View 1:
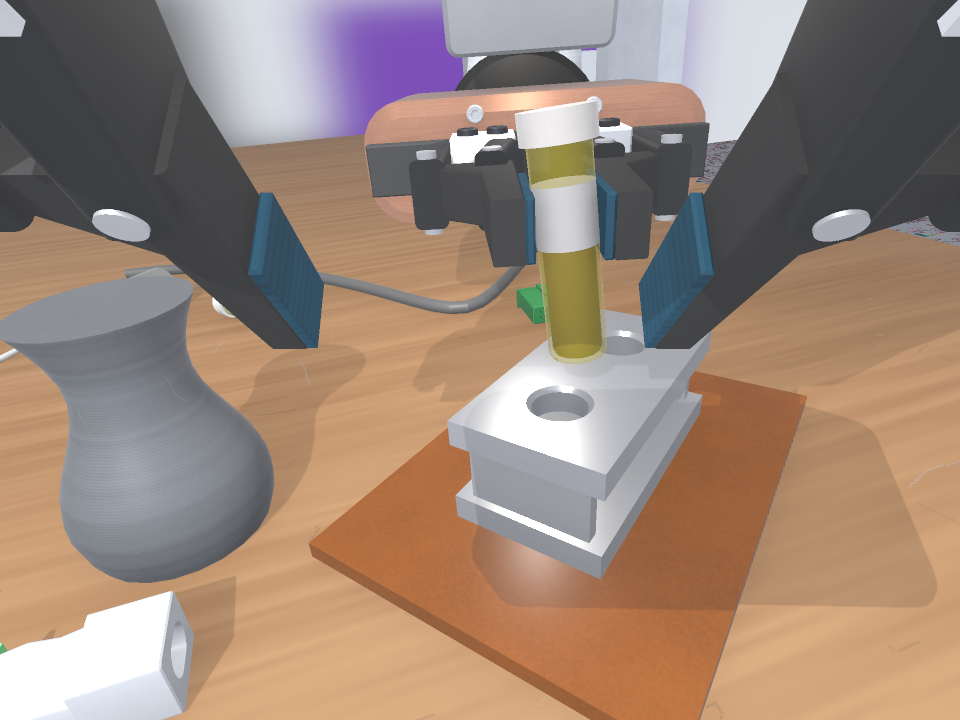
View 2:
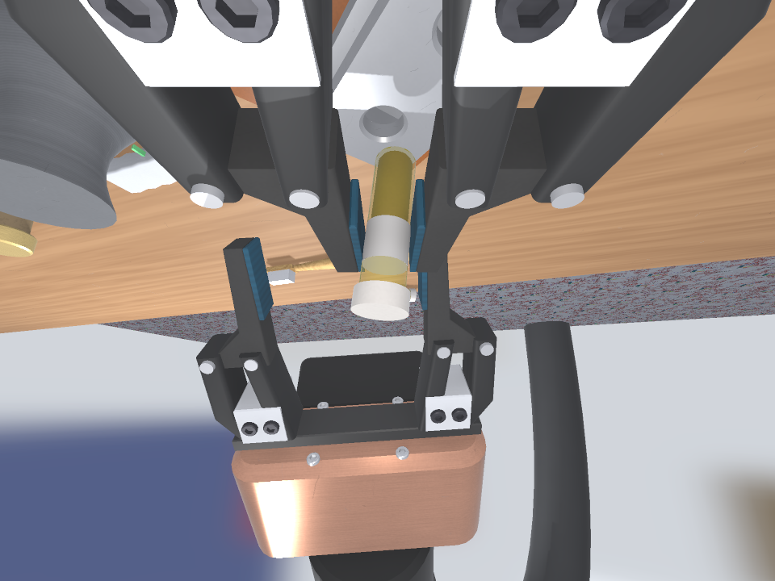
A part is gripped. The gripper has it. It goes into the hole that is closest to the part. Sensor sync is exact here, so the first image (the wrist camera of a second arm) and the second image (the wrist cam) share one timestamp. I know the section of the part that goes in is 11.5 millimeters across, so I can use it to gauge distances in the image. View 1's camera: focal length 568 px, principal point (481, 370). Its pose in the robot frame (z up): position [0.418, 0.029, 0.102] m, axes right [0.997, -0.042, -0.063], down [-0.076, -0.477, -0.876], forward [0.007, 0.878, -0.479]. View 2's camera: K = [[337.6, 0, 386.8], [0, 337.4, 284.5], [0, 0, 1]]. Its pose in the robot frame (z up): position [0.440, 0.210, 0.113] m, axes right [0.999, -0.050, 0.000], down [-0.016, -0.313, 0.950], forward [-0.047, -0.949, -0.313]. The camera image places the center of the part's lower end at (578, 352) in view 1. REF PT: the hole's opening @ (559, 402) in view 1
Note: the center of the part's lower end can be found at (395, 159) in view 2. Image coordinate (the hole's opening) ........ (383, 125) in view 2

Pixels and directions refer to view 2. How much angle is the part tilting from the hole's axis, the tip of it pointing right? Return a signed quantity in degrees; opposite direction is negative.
5.4

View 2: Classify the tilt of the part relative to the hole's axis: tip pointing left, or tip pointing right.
Right

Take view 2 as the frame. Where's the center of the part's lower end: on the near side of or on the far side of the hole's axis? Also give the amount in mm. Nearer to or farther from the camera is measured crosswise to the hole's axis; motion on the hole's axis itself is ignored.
0.4 mm to the far side

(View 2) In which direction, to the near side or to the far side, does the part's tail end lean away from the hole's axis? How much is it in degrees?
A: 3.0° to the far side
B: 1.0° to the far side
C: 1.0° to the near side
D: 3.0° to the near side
D

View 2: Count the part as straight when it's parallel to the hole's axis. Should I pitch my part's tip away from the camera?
No.
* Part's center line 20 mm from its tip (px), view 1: (569, 255)
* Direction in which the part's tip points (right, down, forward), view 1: [0.16, 0.89, 0.43]
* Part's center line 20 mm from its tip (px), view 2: (389, 220)
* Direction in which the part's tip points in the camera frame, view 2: [0.09, -0.93, 0.36]
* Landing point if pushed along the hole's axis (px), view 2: (395, 126)
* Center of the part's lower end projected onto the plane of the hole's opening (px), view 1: (577, 402)
